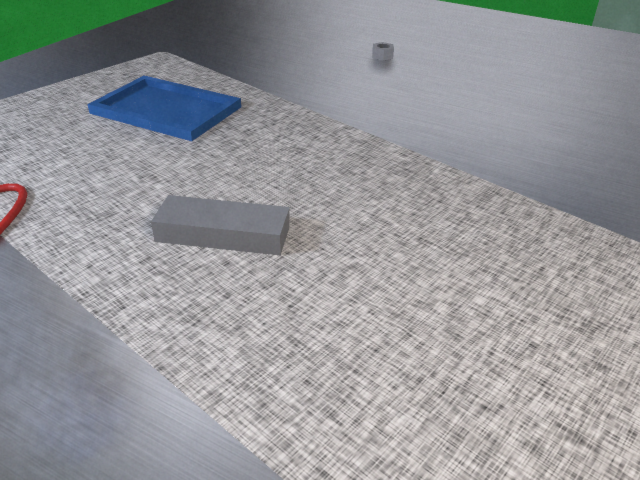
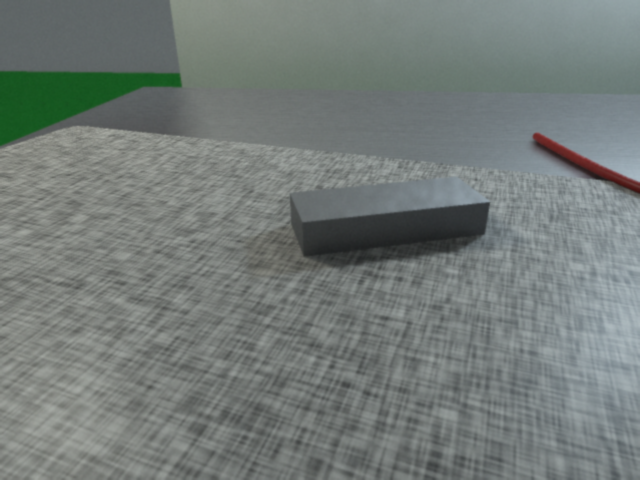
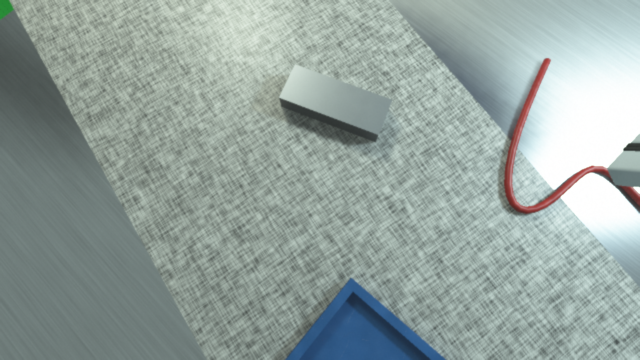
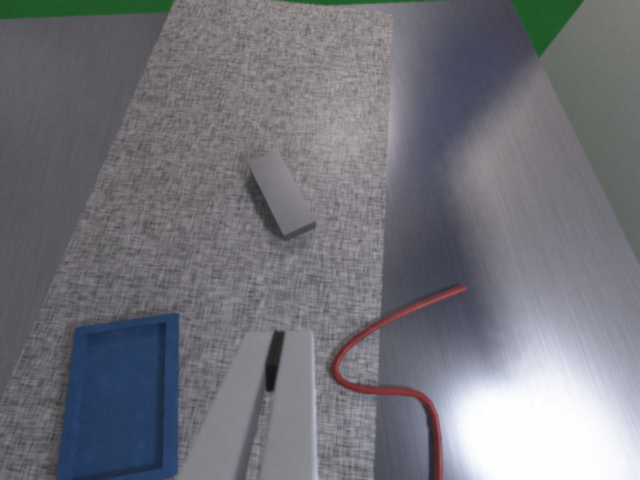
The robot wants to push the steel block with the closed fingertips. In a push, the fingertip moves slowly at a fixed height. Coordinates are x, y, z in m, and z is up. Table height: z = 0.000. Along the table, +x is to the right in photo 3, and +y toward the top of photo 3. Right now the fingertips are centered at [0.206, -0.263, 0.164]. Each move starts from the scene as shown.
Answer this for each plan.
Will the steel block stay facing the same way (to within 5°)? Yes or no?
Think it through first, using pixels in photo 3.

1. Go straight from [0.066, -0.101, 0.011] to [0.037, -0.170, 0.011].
Center of mass: [335, 103]
Path: [310, 45] to [278, 111]
Looking along the push, its line passes 0.045 m right of the center of mass.
Pushing on the right turns it counterclockwise.
Answer: No

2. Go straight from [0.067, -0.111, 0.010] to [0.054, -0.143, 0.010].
Center of mass: [335, 103]
Path: [311, 54] to [296, 85]
Looking along the push, its line passes 0.040 m right of the center of mass.
Pushing on the right turns it counterclockwise.
Answer: No
